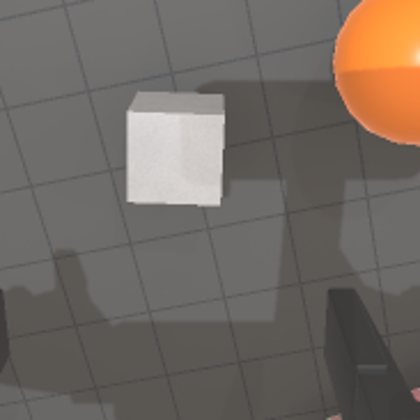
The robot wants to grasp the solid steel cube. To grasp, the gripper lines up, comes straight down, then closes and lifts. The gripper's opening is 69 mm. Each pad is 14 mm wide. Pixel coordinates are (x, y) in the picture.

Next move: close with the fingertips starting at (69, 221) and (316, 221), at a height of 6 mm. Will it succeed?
No.
